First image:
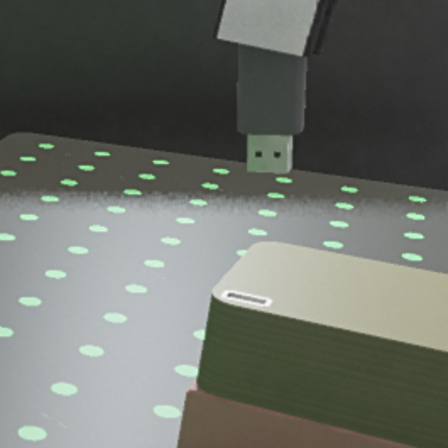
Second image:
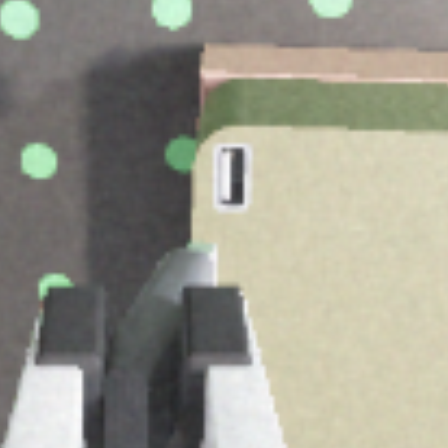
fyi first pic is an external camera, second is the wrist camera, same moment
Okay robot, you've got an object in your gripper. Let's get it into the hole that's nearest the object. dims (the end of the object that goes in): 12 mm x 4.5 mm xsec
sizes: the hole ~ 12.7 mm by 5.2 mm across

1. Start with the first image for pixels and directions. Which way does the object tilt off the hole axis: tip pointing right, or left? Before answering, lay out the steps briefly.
Tip at [269, 170]
30 mm back along its center line: [272, 69]
If it were straight, that would be at [289, 66]
The difference has a component of 16.3 px left
At about 3.65 px/mm, that's 16.3 / 3.65 = 4.5 mm
Its rear end leans asin(4.5 / 30) = 9° that way, so its tip points right
So: right
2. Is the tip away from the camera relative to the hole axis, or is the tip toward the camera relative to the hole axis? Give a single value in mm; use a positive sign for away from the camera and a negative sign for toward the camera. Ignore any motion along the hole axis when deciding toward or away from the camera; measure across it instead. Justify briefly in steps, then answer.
The first image: tip at [269, 170], hole at [246, 298]
The second image: tip at [202, 276], hole at [231, 177]
Let g be the gap along the axis, d the offset away from the first image's camera, and s the offset to the right in the first image
s ≈ -0.7 mm
In the first image it looks 38.5 mm out along the axis: 0.94 g + 0.35 d = 38.5
In the second image it looks -4.0 mm across the axis (right is positive): 0.98 d + 0.19 s = -4.0
Solving: g = 42.4 mm, d = -3.9 mm
So: -3.9
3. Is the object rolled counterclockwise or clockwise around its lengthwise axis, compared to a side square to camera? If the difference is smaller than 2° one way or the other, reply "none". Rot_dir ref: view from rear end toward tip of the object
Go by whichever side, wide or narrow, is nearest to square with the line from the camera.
clockwise
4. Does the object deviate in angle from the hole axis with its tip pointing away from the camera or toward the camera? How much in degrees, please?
away, 7°
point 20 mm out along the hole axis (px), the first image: [258, 238]
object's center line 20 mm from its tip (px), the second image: [176, 323]
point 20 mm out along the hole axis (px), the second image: [229, 219]
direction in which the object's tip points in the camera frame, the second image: [0.24, -0.23, 0.94]
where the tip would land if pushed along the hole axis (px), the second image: [212, 176]
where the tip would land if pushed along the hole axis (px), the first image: [243, 302]
